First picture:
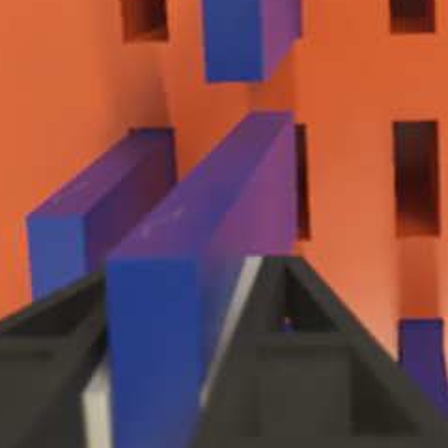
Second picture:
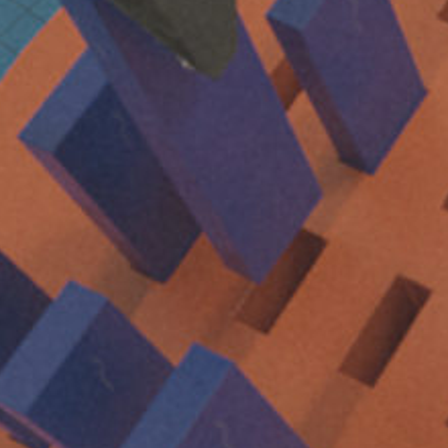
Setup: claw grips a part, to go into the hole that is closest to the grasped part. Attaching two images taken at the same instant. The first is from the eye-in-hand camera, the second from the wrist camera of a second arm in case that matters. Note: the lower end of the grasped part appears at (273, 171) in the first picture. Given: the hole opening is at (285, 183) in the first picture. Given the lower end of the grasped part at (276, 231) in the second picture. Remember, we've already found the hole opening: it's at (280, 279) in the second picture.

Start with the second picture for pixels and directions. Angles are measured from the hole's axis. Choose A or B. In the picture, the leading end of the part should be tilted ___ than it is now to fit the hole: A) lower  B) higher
B
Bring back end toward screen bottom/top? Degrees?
Toward screen bottom, 2°
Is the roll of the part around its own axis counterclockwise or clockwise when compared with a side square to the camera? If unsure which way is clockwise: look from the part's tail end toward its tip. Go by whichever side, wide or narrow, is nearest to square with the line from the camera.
Counterclockwise
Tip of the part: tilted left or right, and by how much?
Left by 2°
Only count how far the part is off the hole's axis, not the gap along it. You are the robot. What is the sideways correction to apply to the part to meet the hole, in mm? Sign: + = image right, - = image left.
-1 mm
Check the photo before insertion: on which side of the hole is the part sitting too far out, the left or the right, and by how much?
The right, 1 mm
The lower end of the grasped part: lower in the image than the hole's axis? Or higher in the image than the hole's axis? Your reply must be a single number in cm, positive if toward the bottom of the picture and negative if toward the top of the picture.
-0.4
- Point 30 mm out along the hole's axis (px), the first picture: (265, 236)
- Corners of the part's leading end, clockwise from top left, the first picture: (250, 111), (294, 110), (297, 232), (253, 233)
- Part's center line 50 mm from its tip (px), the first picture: (227, 257)
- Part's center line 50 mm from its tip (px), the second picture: (195, 81)
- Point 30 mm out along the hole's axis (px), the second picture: (231, 208)
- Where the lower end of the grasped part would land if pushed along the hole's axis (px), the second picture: (292, 256)
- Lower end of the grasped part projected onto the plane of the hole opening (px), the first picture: (280, 156)
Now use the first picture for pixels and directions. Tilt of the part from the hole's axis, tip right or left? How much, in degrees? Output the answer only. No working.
0°
